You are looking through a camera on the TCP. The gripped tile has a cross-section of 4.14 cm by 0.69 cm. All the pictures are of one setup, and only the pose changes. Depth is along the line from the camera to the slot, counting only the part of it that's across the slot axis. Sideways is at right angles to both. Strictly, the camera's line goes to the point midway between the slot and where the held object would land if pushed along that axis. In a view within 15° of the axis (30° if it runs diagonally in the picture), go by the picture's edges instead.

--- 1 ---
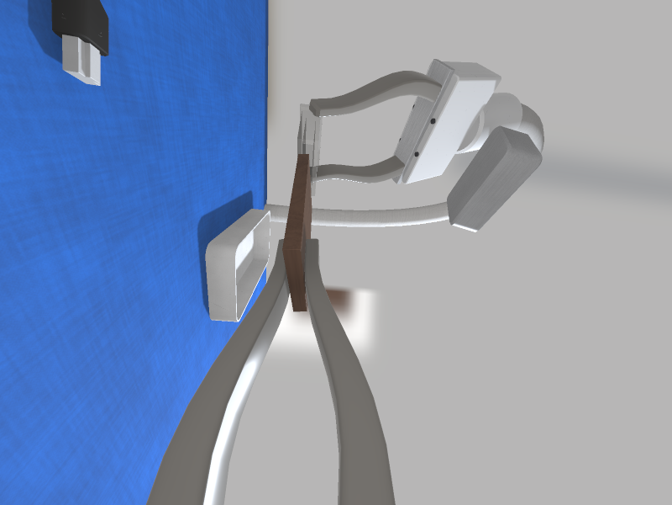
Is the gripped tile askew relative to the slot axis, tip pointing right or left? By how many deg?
0 deg
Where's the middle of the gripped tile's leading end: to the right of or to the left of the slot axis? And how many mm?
0.0 mm
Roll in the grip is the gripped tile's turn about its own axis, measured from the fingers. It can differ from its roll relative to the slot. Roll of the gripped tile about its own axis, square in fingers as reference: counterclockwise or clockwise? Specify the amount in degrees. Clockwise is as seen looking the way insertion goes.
0 deg
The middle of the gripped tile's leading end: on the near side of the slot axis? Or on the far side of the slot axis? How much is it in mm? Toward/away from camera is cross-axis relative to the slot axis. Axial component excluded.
0.1 mm to the near side
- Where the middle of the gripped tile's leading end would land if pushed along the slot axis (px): [307, 170]
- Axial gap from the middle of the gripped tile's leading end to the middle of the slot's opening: 14.2 mm

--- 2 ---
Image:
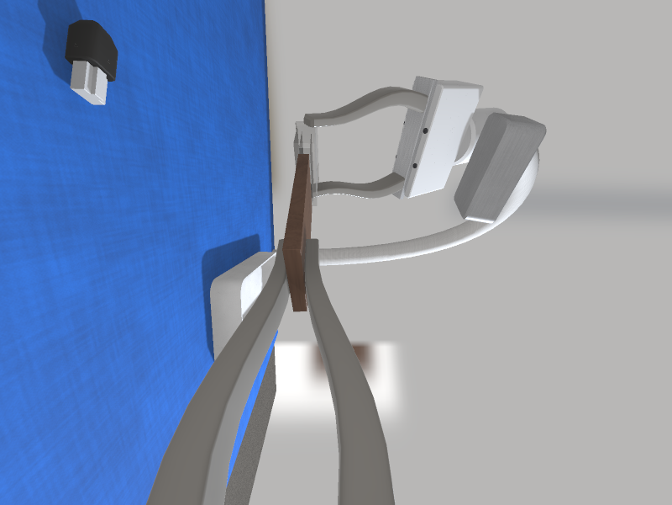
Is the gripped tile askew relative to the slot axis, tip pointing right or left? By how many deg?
0 deg
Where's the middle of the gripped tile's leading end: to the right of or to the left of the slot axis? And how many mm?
0.0 mm
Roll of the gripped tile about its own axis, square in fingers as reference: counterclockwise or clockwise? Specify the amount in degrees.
0 deg
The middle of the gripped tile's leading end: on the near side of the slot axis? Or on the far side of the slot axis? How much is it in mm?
0.0 mm
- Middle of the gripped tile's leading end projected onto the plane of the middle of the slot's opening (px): [306, 177]
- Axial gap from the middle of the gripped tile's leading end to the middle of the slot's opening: 9.0 mm

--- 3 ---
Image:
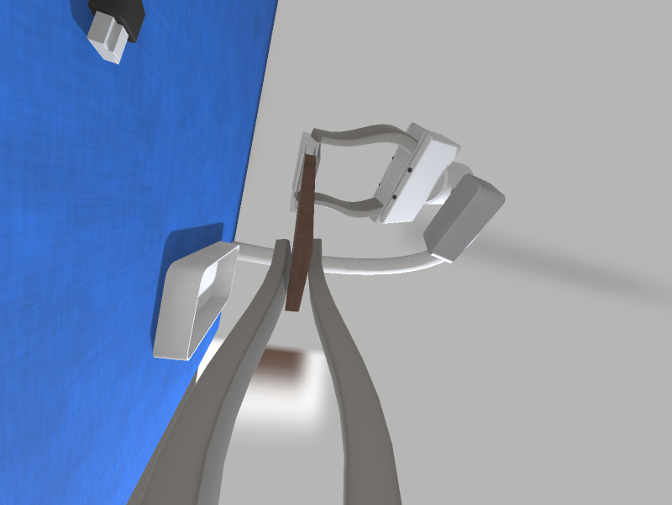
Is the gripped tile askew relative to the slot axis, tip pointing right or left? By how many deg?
0 deg
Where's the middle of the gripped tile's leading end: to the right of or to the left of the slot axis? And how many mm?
1.3 mm right
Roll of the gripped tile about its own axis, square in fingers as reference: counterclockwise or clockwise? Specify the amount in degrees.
12 deg clockwise
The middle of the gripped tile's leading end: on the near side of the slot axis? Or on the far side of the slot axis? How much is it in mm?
9.6 mm to the near side
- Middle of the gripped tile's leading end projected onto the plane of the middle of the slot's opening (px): [306, 175]
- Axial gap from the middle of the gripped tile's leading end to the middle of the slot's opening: 12.7 mm

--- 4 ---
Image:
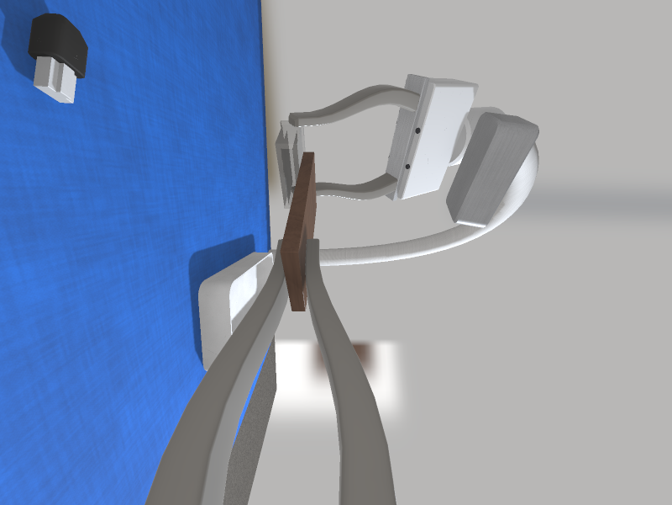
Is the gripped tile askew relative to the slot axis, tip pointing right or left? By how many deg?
2 deg right
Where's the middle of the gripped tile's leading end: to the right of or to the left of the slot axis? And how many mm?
14.1 mm right
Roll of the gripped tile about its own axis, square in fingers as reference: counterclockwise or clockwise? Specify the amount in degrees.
0 deg
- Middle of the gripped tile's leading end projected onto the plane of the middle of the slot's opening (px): [310, 179]
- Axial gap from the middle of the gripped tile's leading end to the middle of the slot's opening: 2.5 mm

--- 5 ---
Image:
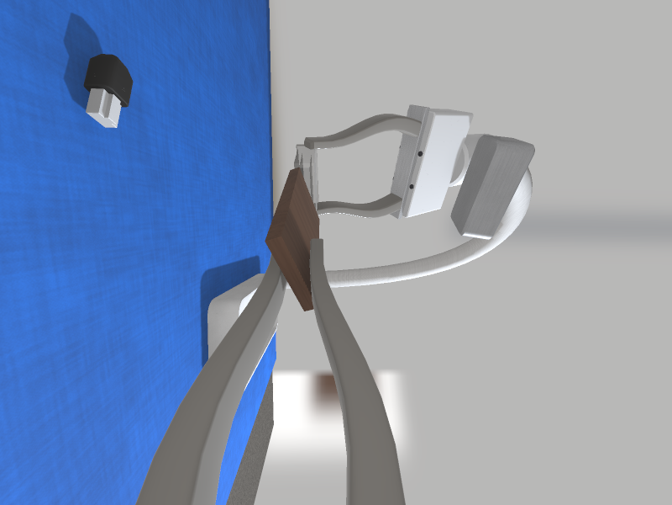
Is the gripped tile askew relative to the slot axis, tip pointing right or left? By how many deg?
0 deg
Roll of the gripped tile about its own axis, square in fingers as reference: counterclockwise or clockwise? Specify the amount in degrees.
18 deg counterclockwise
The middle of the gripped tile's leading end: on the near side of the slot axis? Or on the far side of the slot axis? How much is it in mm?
2.4 mm to the near side
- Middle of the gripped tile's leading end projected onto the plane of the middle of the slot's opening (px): [306, 192]
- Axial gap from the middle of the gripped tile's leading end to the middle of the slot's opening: 5.5 mm

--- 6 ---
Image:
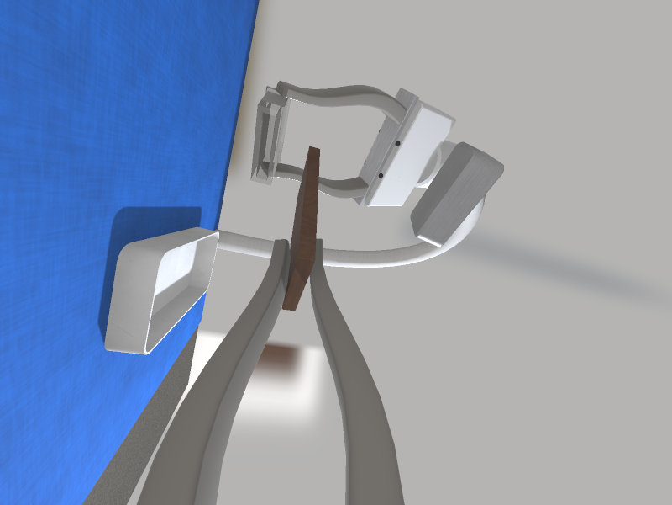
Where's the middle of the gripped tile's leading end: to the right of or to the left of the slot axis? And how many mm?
30.2 mm right
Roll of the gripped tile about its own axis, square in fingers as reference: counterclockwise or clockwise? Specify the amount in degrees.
16 deg clockwise
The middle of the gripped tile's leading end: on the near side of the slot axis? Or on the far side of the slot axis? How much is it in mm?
7.3 mm to the far side
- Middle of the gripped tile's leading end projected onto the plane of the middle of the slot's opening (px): [307, 174]
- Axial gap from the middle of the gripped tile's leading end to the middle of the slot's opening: 2.0 mm

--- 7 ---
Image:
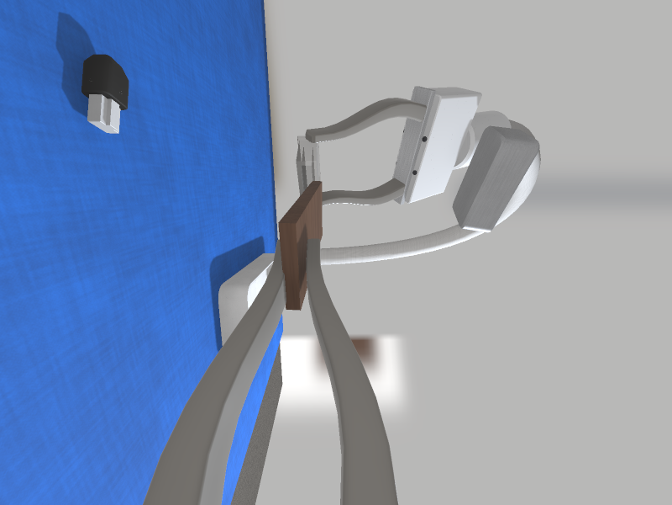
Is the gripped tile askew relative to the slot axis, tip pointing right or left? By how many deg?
8 deg right
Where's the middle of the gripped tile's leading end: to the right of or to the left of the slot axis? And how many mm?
7.2 mm right
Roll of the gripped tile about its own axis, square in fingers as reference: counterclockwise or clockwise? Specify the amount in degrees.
1 deg clockwise
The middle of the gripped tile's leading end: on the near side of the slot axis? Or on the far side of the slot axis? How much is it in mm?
7.2 mm to the far side
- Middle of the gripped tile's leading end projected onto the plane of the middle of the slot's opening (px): [317, 200]
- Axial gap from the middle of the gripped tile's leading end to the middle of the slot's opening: 11.7 mm

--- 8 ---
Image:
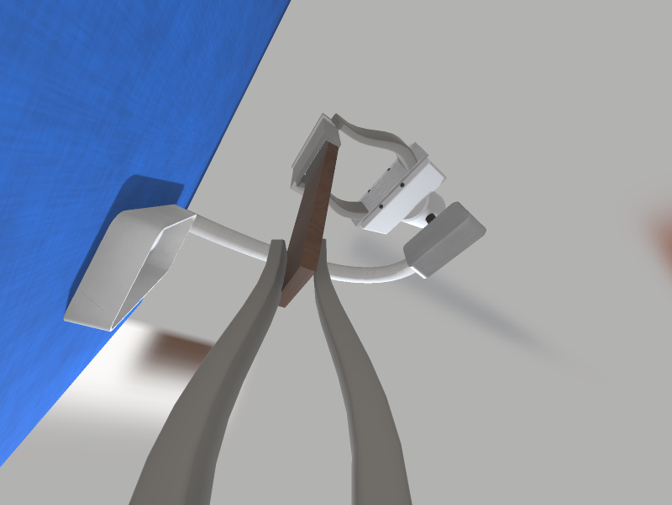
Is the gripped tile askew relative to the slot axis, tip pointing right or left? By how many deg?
9 deg right
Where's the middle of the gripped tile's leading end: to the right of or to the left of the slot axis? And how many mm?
4.2 mm right
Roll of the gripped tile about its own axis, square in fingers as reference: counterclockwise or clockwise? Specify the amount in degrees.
25 deg clockwise
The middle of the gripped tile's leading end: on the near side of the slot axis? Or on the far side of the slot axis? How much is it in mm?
5.3 mm to the near side
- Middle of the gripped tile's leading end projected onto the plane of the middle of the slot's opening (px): [320, 160]
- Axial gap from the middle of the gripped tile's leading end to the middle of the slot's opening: 15.7 mm
